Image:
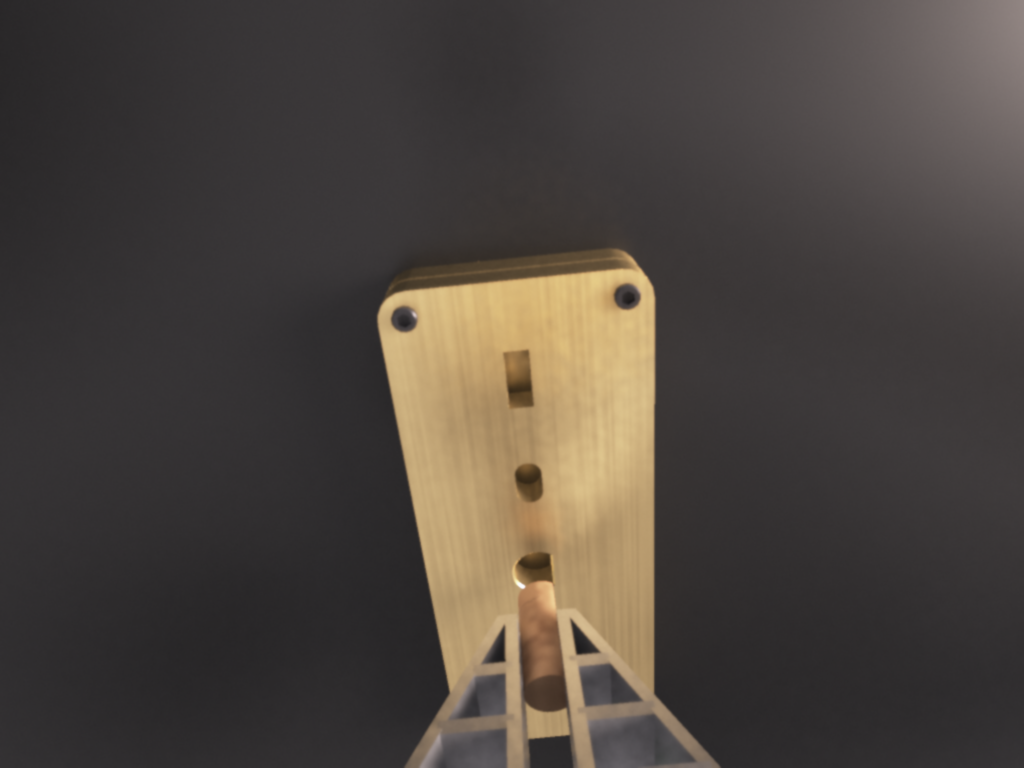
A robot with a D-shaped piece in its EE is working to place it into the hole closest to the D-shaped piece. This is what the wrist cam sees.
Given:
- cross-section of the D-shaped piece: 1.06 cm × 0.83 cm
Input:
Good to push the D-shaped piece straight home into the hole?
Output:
Yes. It's lined up and straight, so push it straight in.
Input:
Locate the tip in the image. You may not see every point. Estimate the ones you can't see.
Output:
(540, 598)
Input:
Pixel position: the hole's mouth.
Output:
(537, 571)
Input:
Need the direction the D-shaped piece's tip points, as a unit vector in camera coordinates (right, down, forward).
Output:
[-0.04, -0.44, 0.90]
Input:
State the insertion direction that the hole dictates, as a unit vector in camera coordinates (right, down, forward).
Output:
[-0.04, -0.44, 0.90]
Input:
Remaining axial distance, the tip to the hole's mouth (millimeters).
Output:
9 mm
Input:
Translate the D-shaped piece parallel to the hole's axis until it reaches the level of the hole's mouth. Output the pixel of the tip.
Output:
(537, 571)
